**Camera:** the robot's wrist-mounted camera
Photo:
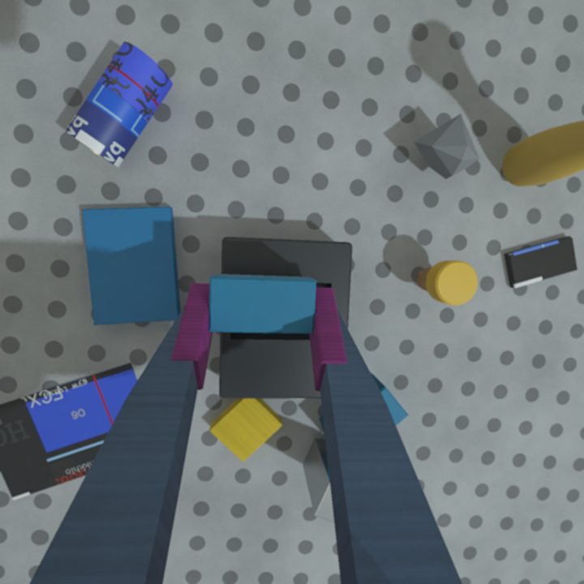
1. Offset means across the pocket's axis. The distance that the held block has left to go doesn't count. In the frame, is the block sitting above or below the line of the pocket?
Above
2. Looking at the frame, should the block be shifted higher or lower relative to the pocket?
Lower
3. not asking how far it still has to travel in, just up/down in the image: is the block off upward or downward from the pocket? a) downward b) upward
b
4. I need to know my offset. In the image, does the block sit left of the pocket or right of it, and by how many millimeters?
Left of it, 10 mm
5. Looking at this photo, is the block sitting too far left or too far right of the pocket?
It's sitting too far left.
